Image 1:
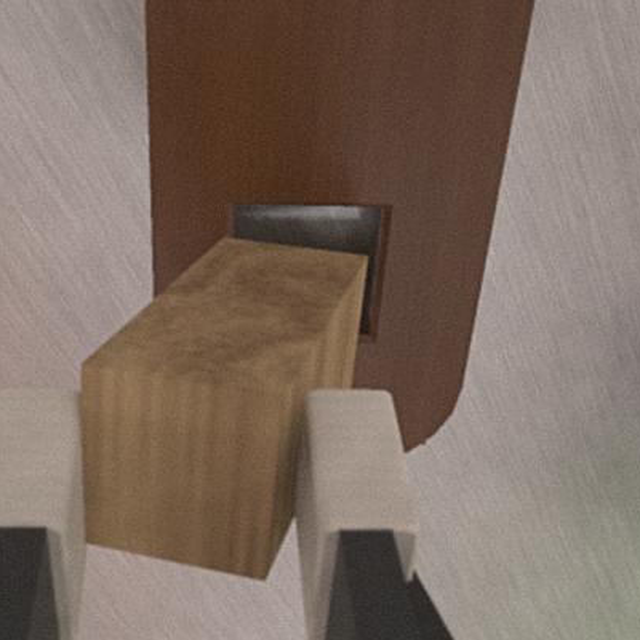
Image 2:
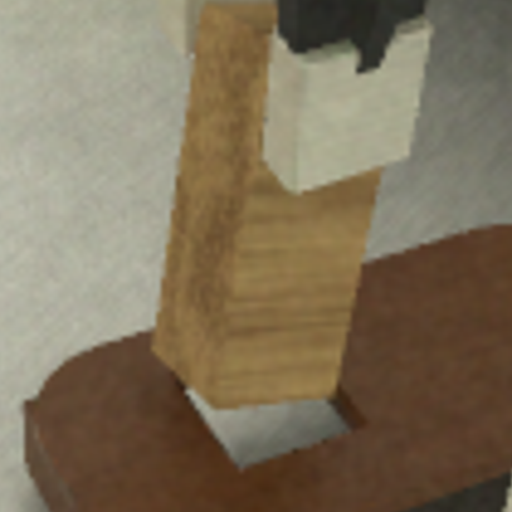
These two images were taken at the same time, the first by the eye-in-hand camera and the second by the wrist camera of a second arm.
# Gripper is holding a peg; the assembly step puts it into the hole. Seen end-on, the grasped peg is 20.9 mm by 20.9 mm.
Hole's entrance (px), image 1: (304, 275)
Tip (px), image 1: (287, 316)
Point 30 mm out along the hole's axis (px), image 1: (310, 394)
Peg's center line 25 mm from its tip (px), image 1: (245, 375)
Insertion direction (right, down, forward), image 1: [0.07, -0.61, 0.79]
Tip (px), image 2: (241, 373)
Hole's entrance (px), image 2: (268, 397)
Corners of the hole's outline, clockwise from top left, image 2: (177, 374), (294, 336), (361, 422), (240, 464)
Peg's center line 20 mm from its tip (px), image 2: (262, 253)
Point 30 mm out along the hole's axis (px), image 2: (286, 249)
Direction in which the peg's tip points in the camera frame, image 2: [-0.11, 0.86, 0.50]
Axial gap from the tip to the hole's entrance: 5.0 mm
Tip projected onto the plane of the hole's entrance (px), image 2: (238, 396)
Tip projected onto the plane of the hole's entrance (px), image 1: (287, 298)
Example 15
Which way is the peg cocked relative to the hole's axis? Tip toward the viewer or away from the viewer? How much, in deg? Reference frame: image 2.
Toward, 18.8 degrees
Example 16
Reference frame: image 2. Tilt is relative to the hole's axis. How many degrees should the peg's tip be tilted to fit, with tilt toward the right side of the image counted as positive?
3.6°
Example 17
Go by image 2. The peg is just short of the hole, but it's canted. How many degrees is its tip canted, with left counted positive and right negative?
+3.6°
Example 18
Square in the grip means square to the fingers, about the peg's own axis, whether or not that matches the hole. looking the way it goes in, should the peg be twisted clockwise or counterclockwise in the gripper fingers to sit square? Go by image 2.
counterclockwise
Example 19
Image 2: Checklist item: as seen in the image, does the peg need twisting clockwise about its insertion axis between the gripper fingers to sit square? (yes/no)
No
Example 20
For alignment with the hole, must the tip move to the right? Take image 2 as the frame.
Yes
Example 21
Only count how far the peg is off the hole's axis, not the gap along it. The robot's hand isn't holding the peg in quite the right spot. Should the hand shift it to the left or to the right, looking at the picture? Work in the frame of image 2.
It should shift it to the right.
